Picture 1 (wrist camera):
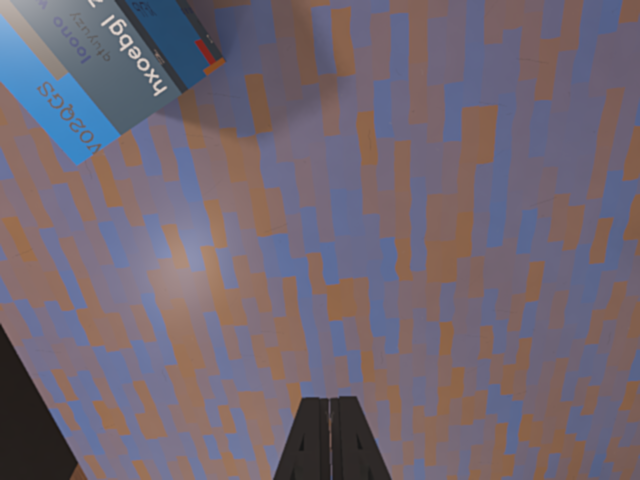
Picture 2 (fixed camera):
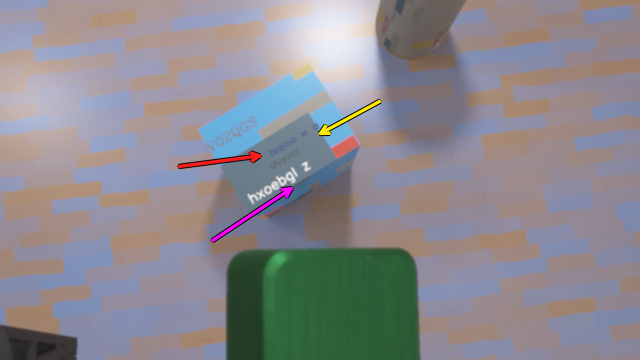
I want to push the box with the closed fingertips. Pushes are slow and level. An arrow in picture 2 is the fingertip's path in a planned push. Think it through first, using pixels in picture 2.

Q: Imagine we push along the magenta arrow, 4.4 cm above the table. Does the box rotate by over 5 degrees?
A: Center of mass: (284, 150)
Path: (212, 240) to (291, 188)
Looking along the push, its line passes 2.2 cm right of the center of mass.
Pushing on the right turns it counterclockwise.
Answer: Yes
